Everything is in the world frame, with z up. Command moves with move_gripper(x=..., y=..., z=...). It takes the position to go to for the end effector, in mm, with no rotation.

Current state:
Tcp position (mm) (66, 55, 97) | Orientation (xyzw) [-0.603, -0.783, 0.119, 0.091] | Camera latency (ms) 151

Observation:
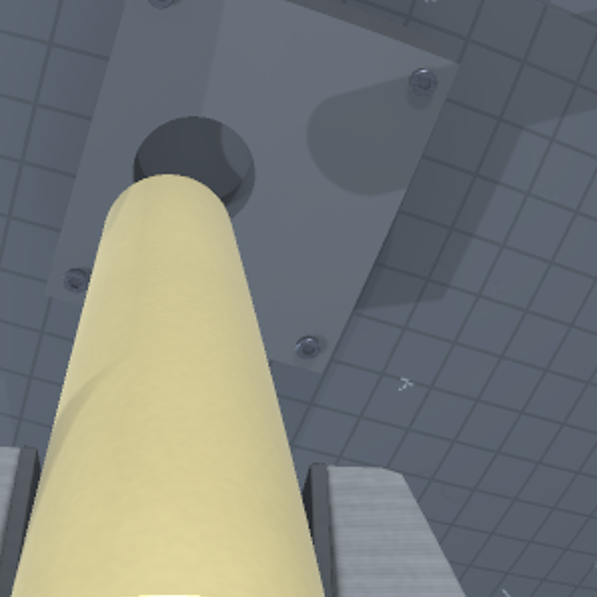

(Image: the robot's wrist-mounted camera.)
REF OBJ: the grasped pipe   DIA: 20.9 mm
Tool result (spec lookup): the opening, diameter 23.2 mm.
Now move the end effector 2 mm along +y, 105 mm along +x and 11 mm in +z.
move_gripper(x=171, y=57, z=108)
